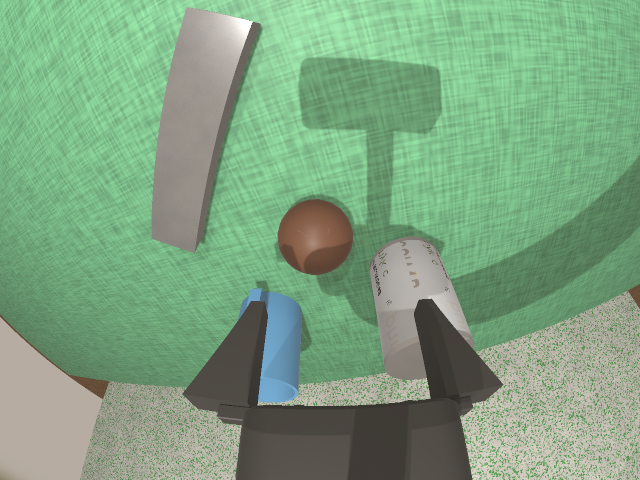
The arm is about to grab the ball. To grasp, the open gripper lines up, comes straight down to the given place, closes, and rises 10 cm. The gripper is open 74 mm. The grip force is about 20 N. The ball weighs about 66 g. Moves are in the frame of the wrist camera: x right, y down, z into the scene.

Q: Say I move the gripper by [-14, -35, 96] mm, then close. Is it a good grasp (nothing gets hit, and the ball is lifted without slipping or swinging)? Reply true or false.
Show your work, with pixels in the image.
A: Open fingertips: [270, 237] and [362, 237]
Their height above the table: 27 mm
Way in: clear.
The fingers overlap it by 32 mm from their tips.
Width at the pads: 58 mm
Once gripped, the pads press on it head-on.
Weight: about 66 g
Center of mass: [315, 237], 3 mm horizontally from the middle of where it's gripped
The pads can hold that.
Answer: true

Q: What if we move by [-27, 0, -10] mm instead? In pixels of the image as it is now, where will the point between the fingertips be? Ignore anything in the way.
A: [284, 313]

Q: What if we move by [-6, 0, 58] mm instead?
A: [327, 288]

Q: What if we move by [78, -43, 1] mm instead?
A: [485, 221]

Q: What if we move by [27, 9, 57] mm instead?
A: [375, 302]
